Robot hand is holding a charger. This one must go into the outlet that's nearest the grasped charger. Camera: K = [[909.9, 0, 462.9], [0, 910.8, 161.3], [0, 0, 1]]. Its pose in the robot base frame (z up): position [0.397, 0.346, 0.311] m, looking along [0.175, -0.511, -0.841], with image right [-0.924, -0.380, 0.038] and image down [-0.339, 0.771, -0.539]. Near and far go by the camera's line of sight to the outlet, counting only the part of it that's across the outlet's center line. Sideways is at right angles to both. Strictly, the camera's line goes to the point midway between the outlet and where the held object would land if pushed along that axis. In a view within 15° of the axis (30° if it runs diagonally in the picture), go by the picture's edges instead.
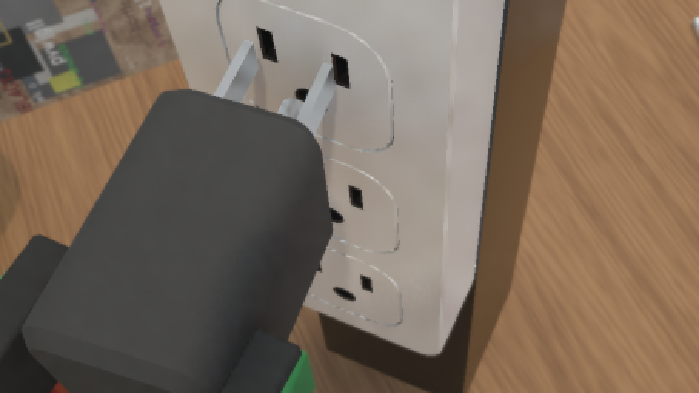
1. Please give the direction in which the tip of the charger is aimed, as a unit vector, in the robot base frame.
[0.10, -0.99, 0.01]

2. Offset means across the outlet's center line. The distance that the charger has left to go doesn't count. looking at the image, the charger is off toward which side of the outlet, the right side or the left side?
the left side

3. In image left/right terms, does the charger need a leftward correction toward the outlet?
No

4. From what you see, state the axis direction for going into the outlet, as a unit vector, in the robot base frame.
[0.00, -1.00, 0.00]

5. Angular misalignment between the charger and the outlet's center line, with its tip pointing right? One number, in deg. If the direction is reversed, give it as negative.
-6

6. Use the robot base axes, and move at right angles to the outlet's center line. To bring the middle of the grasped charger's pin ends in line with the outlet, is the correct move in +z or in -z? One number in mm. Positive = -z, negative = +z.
0
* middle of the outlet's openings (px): [307, 78]
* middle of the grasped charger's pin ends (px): [294, 83]
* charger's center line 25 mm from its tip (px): [228, 217]
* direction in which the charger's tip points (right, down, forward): [0.28, -0.81, 0.52]
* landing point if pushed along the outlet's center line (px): [299, 75]
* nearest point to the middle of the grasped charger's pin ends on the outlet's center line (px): [301, 87]
